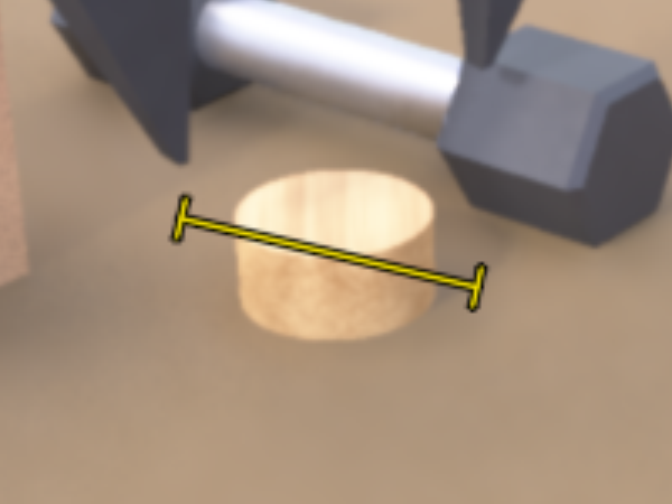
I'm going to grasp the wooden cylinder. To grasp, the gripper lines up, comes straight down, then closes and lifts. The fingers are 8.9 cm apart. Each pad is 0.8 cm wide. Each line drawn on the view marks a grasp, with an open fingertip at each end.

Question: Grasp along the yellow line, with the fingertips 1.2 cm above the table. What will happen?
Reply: It's held firmly, and lifts cleanly.
